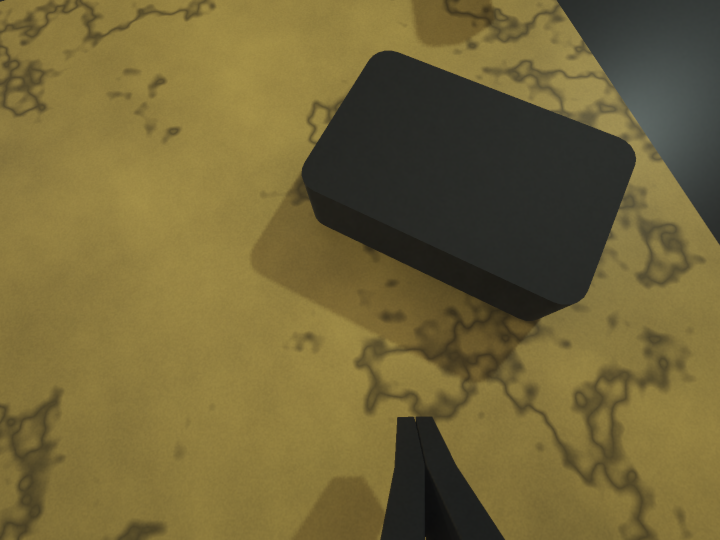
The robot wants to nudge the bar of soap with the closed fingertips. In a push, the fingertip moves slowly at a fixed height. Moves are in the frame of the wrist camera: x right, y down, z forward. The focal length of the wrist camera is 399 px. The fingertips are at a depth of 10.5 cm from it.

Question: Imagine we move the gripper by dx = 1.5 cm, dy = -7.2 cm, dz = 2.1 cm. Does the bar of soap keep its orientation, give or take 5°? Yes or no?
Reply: Yes

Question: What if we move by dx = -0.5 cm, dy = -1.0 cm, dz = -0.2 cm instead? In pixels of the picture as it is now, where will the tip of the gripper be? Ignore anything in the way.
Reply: (396, 413)

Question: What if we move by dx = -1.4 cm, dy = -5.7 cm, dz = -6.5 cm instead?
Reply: (364, 168)

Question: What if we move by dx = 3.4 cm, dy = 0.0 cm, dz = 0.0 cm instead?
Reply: (542, 449)

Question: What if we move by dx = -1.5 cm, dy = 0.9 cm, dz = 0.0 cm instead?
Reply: (356, 484)
